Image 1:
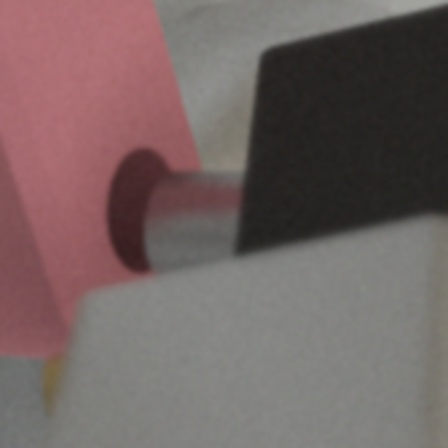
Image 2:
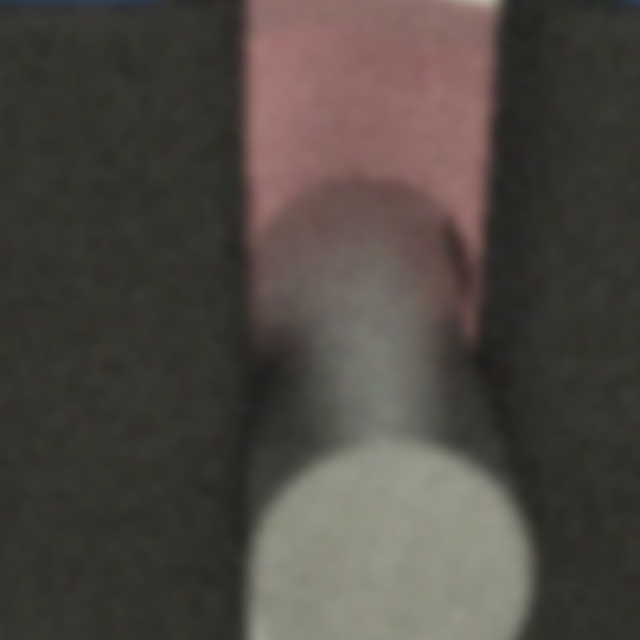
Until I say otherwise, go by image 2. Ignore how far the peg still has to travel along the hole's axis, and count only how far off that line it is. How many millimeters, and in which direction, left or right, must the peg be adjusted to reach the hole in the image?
1.0 mm, right
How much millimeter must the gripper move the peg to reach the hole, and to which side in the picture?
1.0 mm to the right
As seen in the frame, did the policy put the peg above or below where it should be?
Above
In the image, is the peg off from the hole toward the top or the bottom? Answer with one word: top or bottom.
top
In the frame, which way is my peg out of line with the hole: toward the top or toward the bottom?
top
